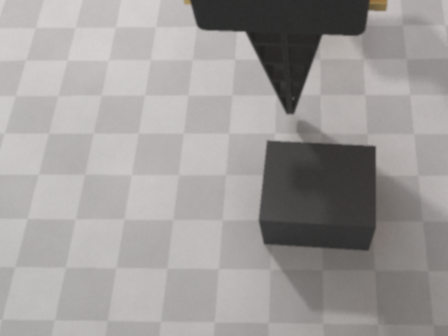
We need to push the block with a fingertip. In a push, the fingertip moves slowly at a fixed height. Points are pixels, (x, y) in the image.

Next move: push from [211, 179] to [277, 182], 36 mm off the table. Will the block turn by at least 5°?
No
